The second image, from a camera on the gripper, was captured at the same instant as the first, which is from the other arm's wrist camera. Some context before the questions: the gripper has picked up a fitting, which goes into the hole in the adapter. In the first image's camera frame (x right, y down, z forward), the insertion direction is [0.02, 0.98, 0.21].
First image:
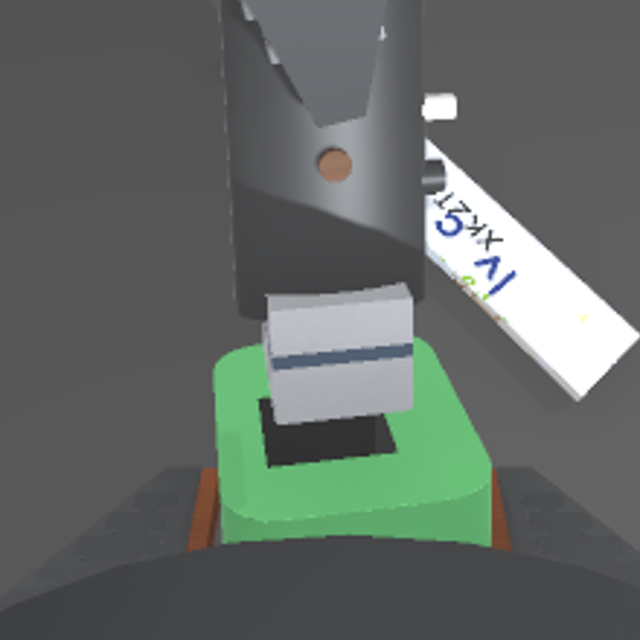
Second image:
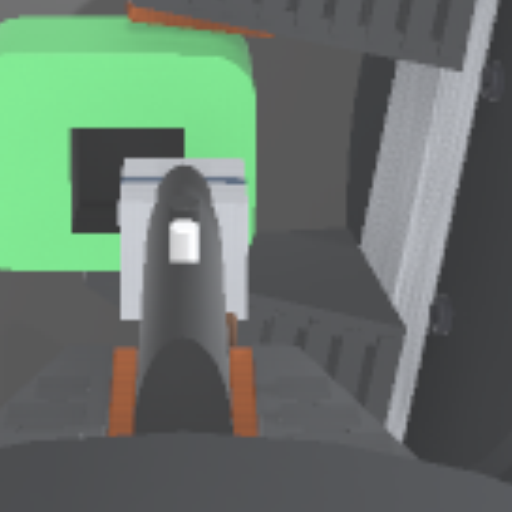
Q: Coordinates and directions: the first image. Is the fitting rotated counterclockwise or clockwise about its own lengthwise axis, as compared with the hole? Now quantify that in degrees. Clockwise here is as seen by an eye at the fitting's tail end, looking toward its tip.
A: 0.0 degrees
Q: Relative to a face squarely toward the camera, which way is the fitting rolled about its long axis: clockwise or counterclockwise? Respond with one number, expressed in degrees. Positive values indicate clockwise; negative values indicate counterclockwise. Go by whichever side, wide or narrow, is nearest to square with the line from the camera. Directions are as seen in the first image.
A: -7.6
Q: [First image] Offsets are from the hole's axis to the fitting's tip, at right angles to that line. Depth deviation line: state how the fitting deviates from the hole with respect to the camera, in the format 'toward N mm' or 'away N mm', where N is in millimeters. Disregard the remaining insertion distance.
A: toward 7.3 mm
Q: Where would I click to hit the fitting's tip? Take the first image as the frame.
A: (334, 384)
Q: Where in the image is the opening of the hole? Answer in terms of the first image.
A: (324, 423)
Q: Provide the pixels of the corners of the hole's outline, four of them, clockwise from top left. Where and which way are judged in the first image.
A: (257, 398), (374, 385), (398, 452), (267, 468)
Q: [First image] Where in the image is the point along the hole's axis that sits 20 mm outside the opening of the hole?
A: (319, 267)
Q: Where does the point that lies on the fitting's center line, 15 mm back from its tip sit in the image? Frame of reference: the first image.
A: (331, 256)
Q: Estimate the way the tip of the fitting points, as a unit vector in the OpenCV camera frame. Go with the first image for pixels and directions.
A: [0.02, 0.98, 0.21]
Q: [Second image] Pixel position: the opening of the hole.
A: (127, 181)
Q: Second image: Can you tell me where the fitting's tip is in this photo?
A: (183, 210)
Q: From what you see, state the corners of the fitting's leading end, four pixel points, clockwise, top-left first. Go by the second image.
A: (127, 158), (240, 158), (238, 262), (128, 261)
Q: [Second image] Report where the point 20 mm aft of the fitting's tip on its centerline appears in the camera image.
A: (183, 295)
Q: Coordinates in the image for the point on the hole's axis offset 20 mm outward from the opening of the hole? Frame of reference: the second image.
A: (119, 256)
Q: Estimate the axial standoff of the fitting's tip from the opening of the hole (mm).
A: 9.3
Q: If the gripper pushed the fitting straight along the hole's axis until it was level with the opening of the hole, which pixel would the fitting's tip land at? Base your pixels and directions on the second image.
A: (183, 178)
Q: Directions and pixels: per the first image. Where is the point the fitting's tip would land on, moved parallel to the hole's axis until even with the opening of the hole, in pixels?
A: (337, 459)
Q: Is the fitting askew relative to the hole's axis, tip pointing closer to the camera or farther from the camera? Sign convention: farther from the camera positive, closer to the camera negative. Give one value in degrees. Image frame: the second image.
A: 0.0
